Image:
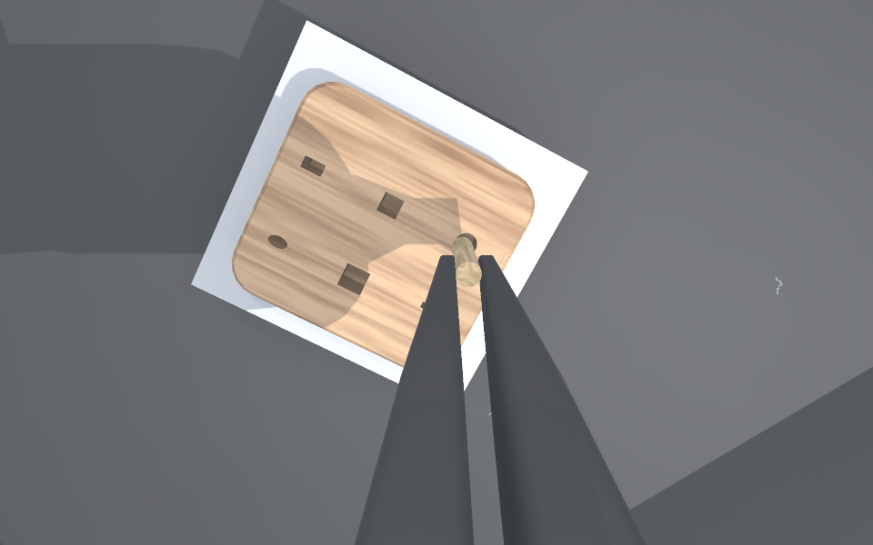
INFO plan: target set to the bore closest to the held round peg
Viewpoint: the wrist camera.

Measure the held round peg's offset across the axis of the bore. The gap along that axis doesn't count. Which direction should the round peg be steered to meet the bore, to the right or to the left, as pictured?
It should be steered to the right.

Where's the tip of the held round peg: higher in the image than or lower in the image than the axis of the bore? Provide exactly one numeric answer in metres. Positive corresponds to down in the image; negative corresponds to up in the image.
0.0009

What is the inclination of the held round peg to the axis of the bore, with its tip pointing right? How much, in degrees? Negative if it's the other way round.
0

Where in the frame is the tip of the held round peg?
[462, 247]

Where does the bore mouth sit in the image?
[465, 244]

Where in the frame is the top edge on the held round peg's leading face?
[462, 236]

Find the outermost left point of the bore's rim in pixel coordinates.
[454, 244]

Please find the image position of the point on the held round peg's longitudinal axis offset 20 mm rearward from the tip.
[465, 260]

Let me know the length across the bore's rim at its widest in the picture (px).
23 px

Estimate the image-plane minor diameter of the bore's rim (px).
22 px

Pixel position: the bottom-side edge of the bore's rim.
[465, 255]

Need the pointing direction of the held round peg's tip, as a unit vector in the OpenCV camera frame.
[0.00, -0.22, 0.98]

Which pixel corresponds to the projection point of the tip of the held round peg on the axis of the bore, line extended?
[465, 244]

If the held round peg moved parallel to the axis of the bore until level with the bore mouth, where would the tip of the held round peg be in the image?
[462, 247]
